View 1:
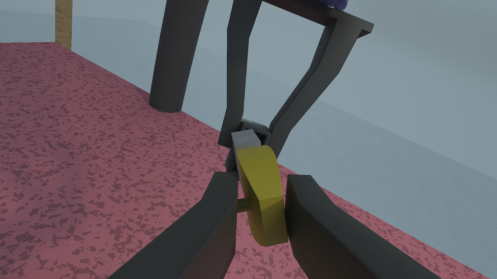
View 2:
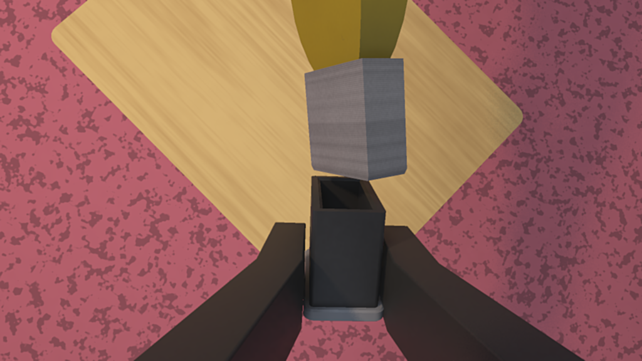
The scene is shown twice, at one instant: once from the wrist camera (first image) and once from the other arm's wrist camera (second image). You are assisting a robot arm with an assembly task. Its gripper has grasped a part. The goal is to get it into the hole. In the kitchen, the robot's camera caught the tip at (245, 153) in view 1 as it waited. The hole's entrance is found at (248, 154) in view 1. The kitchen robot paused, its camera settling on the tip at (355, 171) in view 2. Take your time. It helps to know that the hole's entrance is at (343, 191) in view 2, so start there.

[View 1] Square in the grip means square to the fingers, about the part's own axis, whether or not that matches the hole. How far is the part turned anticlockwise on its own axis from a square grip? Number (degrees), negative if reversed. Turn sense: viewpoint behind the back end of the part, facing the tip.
11.4
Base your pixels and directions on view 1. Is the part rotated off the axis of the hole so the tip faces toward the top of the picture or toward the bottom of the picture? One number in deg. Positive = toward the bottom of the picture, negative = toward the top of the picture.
-6.6
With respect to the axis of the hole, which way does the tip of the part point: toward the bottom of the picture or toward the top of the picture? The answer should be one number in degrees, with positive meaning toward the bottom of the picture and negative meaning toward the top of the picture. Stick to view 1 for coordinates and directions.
-6.6
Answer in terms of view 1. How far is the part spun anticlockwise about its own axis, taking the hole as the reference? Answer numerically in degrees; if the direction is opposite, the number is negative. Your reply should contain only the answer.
28.5
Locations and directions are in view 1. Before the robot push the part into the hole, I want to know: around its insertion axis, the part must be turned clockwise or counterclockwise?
Clockwise
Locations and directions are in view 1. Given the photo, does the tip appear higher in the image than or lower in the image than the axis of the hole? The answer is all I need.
Higher
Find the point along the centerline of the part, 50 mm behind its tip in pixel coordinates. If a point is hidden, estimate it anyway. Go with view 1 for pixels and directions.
(260, 188)
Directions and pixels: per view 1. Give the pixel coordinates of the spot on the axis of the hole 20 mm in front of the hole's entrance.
(250, 162)
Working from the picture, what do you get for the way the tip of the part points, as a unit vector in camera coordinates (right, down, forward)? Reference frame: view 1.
[-0.14, -0.25, 0.96]
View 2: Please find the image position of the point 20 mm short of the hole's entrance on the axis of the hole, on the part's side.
(347, 120)
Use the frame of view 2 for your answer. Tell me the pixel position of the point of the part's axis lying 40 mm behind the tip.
(346, 18)
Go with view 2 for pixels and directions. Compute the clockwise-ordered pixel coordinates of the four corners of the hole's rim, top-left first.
(320, 177), (359, 179), (374, 208), (323, 207)
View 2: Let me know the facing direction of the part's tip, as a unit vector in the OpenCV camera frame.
[0.07, 0.98, 0.18]
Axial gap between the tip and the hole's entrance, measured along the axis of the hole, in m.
0.0061 m
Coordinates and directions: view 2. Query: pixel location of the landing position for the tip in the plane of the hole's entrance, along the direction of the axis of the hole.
(354, 192)
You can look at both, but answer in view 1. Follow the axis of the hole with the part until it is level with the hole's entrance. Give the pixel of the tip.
(244, 151)
